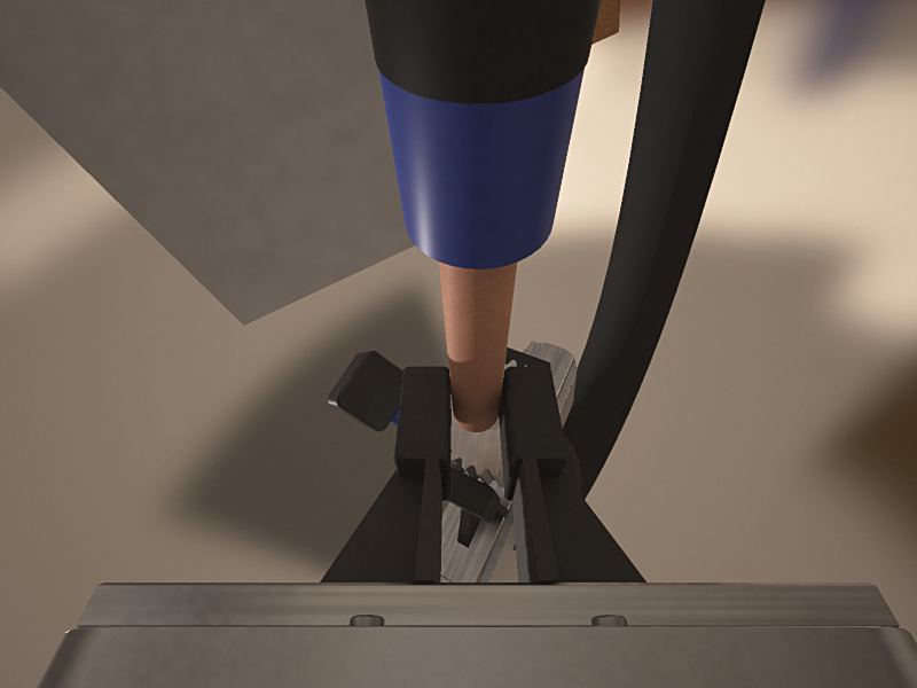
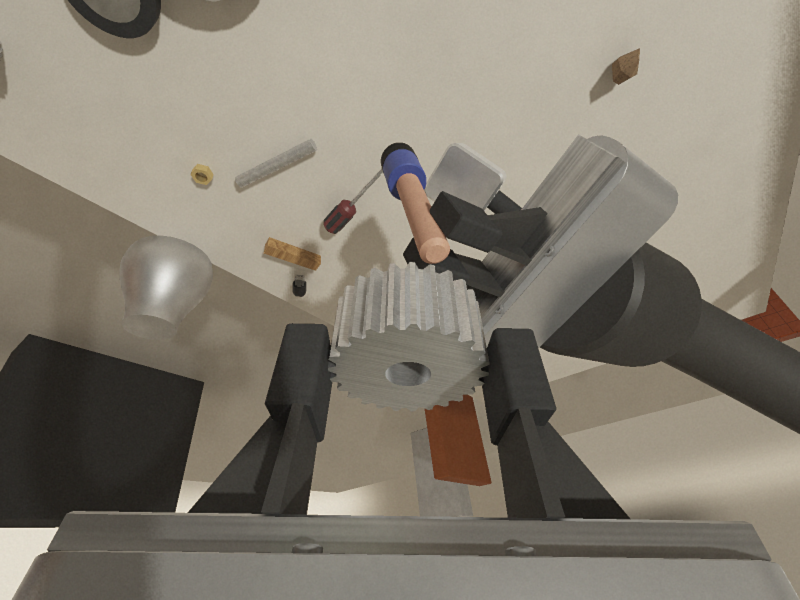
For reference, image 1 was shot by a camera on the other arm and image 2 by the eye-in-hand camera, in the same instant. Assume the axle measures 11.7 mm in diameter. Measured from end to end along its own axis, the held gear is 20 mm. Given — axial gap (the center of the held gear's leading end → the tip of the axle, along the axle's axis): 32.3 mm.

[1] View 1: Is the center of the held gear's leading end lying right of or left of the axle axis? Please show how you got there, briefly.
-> Leading end at (493, 413), axle at (475, 414)
Gap along the axis ≈ 32.3 mm
Pushed straight on, it lands at (498, 364)
Its miss has a component of 19.4 px right
Scale that way ≈ 3.74 px/mm
Offset = 19.4 / 3.74 = 5.2 mm
Answer: right
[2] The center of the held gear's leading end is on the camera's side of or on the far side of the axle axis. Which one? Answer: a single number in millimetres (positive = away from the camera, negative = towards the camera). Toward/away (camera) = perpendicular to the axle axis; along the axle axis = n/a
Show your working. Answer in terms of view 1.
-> View 1: leading end at (493, 413), axle at (475, 414)
View 2: leading end at (407, 315), axle at (436, 253)
Let g be the gap along the axis, d the offset away from view 1's camera, and s the offset to the right in view 1
s ≈ 5.2 mm
In view 1 it looks -0.5 mm out along the axis: 0.41 g - 0.91 d + 0.05 s = -0.5
In view 2 it looks 13.6 mm out along the axis: 0.6 g - 0.57 d + 0.56 s = 13.6
Solving: g = 32.5 mm, d = 15.5 mm
Answer: 15.5
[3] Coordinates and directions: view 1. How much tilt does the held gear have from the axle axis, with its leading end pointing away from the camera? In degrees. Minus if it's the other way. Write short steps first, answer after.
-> Leading end at (493, 413)
10 mm back along its center line: (497, 422)
If it were straight, that would be at (492, 424)
The difference has a component of 2.7 px away from the camera
At about 2.59 px/mm, that's 2.7 / 2.59 = 1.0 mm
Its back end leans asin(1.0 / 10) = 6° that way, so its leading end points towards the camera
Answer: -6
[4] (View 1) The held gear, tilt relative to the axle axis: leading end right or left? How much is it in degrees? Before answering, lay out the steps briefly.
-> Leading end at (493, 413)
10 mm back along its center line: (497, 422)
If it were straight, that would be at (492, 424)
The difference has a component of 4.4 px right
At about 2.78 px/mm, that's 4.4 / 2.78 = 1.6 mm
Its back end leans asin(1.6 / 10) = 9° that way, so its leading end points left
Answer: left, 9 deg
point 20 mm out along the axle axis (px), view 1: (475, 442)
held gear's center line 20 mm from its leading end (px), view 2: (408, 373)
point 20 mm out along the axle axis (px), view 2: (449, 287)
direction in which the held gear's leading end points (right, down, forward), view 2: [0.01, -0.73, 0.68]
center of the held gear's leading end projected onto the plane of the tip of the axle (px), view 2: (392, 254)
